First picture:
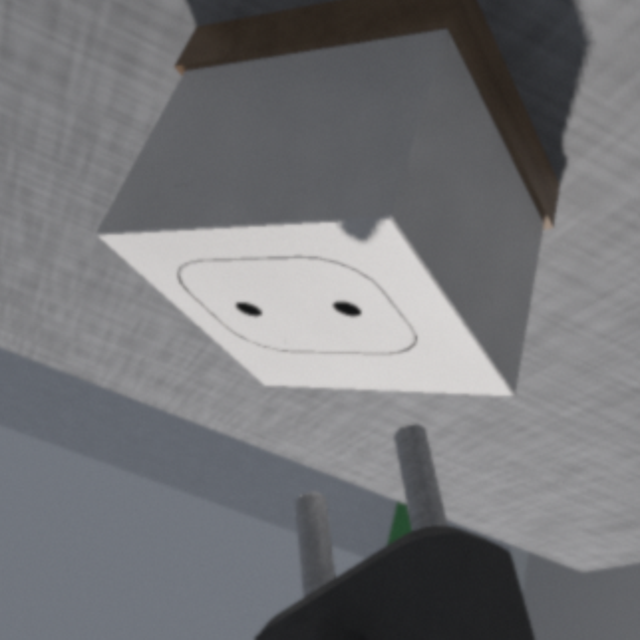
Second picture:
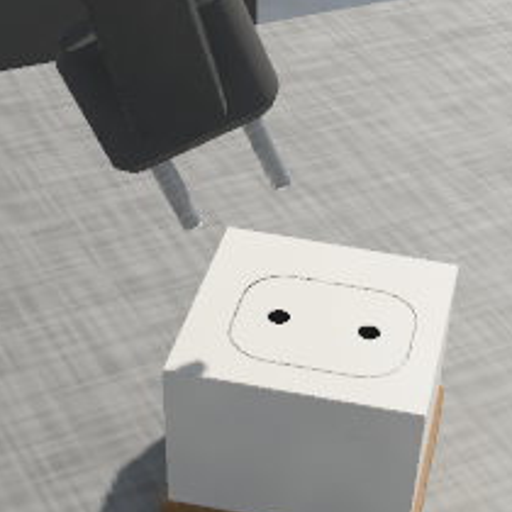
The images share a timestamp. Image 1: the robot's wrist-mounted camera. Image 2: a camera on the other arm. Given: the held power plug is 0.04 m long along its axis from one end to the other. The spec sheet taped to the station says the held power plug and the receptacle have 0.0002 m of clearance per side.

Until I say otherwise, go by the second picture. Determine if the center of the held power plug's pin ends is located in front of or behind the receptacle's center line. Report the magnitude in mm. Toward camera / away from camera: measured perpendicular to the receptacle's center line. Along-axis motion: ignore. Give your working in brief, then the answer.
The second picture: tip at (238, 205), receptacle at (323, 324)
The first picture: tip at (358, 465), receptacle at (296, 309)
Let g be the gap along the axis, d the offset away from the second picture's camera, and s the offset to the right in the second picture
s ≈ -17.9 mm
In the second picture it looks 21.2 mm out along the axis: 0.8 g + 0.6 d + 0.03 s = 21.2
In the first picture it looks 15.0 mm across the axis (right is positive): 0.77 d - 0.64 s = 15.0
Solving: g = 23.7 mm, d = 4.6 mm
Final answer: 4.6 mm behind

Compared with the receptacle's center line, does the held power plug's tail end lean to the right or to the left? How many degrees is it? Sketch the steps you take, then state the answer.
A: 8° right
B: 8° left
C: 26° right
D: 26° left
Tip at (238, 205)
10 mm back along its center line: (215, 160)
If it were straight, that would be at (238, 158)
The difference has a component of 23.8 px to the left
At about 5.37 px/mm, that's 23.8 / 5.37 = 4.4 mm
Its tail end leans asin(4.4 / 10) = 26° that way, so its tip points to the right
Final answer: D

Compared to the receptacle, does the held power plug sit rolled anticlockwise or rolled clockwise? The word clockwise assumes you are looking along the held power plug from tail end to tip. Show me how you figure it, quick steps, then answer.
Across its tip, its midline runs from (184, 229) to (292, 180)
Matched to the receptacle, that would run from (186, 220) to (291, 190)
So it's rolled about 19° anticlockwise
Final answer: Anticlockwise

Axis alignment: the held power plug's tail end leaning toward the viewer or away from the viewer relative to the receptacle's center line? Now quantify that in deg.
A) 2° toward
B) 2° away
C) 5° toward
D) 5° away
D
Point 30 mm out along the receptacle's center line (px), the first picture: (230, 496)
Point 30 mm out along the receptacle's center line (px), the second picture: (332, 195)
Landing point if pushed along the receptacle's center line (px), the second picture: (237, 306)
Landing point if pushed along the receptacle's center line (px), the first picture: (400, 312)
